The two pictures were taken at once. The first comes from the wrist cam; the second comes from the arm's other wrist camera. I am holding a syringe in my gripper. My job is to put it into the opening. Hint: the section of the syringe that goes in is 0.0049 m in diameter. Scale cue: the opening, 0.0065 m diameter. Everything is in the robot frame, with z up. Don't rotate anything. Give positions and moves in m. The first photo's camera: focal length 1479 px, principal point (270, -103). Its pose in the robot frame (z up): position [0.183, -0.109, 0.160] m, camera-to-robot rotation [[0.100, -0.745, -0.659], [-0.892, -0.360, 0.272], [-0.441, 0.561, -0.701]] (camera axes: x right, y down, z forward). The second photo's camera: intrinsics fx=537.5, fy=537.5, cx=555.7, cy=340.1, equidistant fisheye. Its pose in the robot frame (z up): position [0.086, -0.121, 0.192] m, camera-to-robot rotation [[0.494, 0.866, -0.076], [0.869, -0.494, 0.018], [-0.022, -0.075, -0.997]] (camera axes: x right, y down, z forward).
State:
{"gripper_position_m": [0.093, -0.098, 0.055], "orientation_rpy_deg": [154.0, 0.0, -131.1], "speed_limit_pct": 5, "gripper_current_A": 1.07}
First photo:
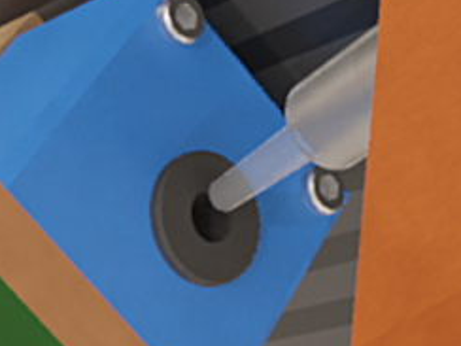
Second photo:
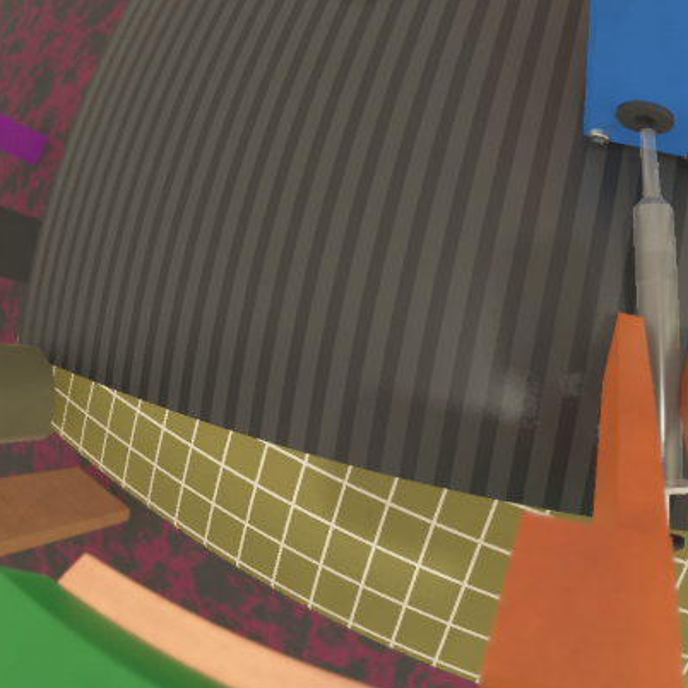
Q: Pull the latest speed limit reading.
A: 5%
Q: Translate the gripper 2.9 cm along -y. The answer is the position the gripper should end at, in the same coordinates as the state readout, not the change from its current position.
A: [0.093, -0.127, 0.055]
